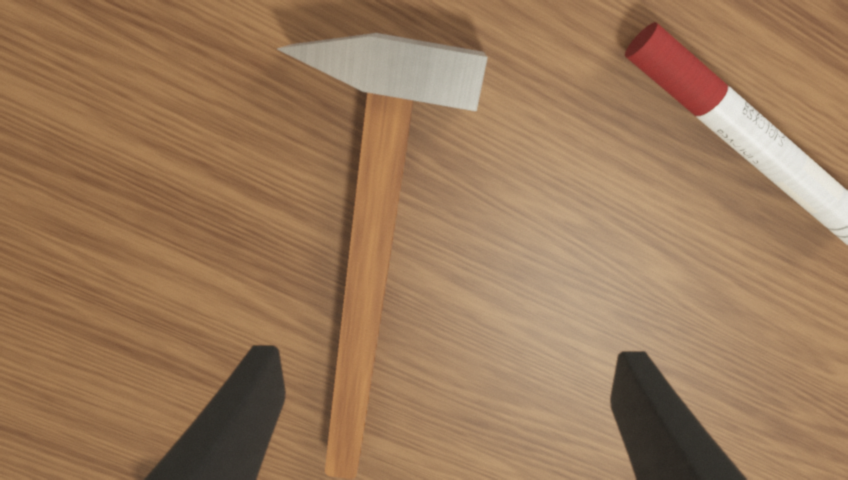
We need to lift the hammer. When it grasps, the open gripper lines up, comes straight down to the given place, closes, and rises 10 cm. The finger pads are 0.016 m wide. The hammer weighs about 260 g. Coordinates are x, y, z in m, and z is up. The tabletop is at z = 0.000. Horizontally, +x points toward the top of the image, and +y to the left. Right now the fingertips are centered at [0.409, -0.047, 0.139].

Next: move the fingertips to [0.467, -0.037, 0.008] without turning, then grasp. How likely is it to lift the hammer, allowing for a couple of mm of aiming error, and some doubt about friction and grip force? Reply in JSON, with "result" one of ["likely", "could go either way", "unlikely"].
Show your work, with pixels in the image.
Open fingertips: [332, 51] and [516, 49]
Their height above the table: 0.008 m
Way in: a finger hits the hammer at [313, 43].
Answer: {"result": "unlikely"}
